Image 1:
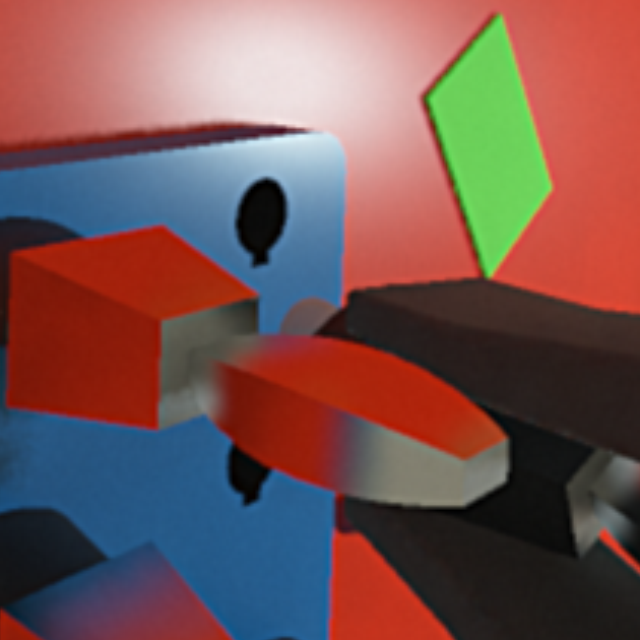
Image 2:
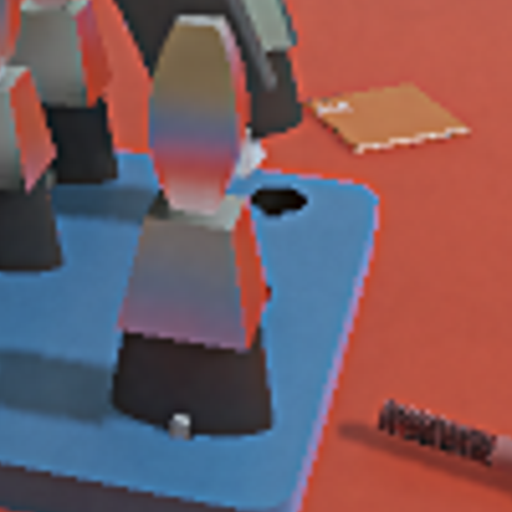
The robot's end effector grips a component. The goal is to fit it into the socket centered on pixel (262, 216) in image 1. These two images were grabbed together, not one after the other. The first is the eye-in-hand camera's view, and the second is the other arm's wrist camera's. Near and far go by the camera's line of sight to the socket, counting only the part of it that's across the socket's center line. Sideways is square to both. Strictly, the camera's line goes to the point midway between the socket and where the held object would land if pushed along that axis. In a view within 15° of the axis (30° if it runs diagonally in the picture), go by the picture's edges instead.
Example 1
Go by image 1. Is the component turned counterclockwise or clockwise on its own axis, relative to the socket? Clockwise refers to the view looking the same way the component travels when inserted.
Counterclockwise

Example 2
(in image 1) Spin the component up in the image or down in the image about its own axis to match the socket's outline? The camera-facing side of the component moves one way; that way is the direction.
Up

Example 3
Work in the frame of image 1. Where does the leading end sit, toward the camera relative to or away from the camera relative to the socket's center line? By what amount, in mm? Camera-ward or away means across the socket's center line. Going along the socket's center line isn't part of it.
2.0 mm toward

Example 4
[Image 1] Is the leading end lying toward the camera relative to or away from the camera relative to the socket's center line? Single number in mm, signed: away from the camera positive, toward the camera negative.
-2.0

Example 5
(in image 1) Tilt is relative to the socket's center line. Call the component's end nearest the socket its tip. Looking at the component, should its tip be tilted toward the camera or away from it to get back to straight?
toward

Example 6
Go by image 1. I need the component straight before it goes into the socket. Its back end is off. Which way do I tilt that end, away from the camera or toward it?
Away from the camera.

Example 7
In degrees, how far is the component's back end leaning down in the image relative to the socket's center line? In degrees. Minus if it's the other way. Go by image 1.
5.0

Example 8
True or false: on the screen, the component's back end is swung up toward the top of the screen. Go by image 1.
False
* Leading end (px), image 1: (302, 332)
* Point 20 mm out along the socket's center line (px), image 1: (365, 242)
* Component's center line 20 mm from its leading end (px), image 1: (413, 387)
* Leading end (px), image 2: (236, 160)
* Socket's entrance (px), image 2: (278, 199)
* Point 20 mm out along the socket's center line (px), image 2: (283, 115)
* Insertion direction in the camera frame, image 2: [0.02, 0.85, 0.53]
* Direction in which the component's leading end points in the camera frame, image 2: [0.11, 0.82, 0.56]
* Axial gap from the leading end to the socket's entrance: 14.8 mm
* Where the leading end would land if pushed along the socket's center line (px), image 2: (233, 224)
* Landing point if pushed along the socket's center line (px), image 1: (228, 306)
